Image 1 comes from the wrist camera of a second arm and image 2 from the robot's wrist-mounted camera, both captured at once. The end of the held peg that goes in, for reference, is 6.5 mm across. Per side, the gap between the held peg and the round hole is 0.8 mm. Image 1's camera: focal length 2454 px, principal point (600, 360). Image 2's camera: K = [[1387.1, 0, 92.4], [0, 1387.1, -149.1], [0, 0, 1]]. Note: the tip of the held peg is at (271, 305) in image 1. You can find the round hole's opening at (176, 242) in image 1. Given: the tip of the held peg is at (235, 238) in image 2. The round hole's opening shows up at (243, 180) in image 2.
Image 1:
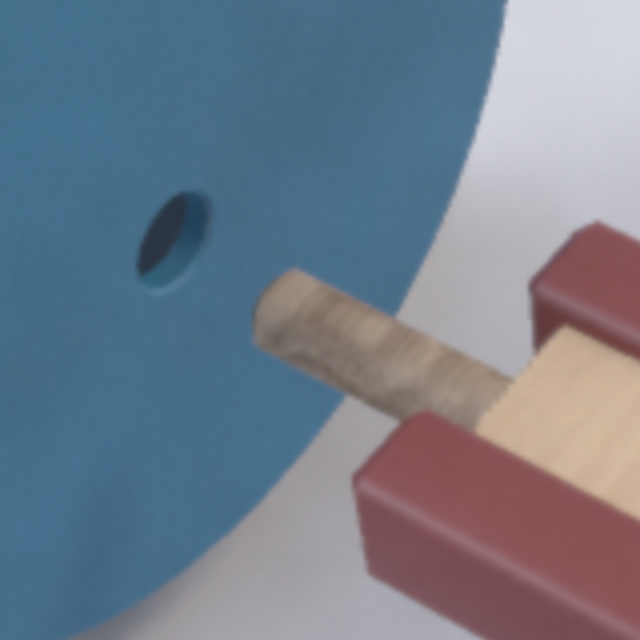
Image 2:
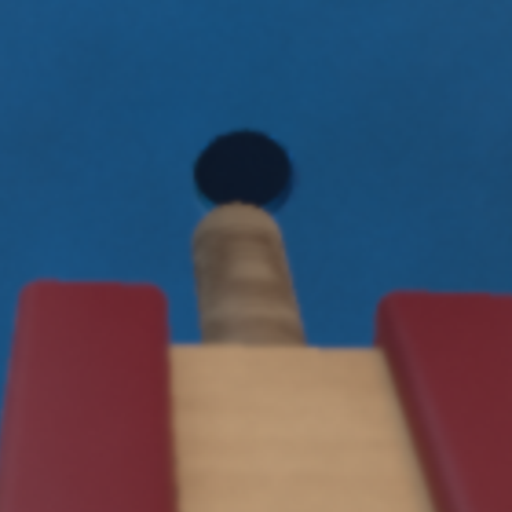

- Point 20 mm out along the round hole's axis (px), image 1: (385, 350)
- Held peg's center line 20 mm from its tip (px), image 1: (492, 419)
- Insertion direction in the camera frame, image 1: [-0.83, -0.41, 0.38]
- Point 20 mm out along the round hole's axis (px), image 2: (268, 320)
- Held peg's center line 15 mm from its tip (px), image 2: (256, 361)
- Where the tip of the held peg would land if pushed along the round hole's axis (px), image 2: (225, 171)
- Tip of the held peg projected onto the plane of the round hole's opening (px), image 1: (161, 248)

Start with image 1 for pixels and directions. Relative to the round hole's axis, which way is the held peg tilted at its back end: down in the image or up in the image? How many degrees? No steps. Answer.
0.3 deg up

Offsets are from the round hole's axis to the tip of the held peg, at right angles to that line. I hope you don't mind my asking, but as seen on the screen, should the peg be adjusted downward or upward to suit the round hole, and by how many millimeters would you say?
Upward, 0.9 mm

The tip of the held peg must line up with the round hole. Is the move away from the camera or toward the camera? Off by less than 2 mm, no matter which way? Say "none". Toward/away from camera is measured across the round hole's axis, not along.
none

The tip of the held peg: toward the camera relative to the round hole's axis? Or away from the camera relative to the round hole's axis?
Toward

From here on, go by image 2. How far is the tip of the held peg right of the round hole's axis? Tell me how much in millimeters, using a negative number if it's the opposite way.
-1.3

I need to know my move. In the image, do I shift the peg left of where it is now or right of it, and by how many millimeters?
Right of it, 1.3 mm

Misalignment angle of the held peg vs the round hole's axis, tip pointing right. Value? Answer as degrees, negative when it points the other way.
-0.5
